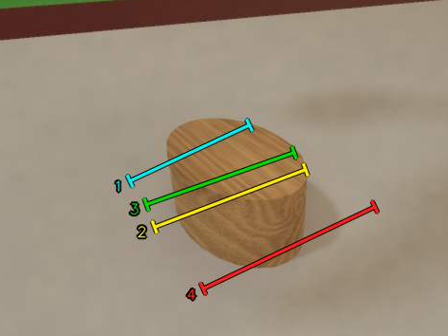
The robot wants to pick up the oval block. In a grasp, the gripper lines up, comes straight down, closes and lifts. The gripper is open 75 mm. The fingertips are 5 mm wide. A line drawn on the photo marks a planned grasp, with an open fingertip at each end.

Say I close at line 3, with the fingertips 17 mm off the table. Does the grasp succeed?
Yes.
